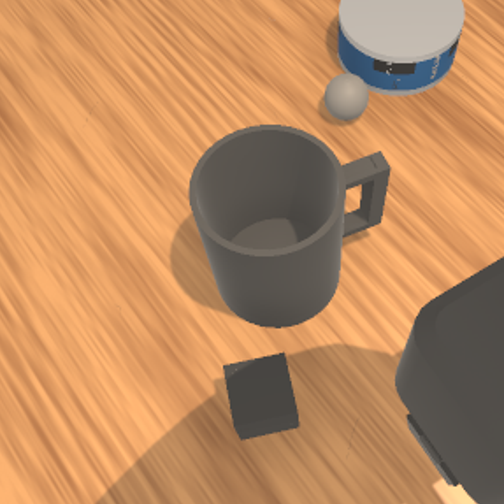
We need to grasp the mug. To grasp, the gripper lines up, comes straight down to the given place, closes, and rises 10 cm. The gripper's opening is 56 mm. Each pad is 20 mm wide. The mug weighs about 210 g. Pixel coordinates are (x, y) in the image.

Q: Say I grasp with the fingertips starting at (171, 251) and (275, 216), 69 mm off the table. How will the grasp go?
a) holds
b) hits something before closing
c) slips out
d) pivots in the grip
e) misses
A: a
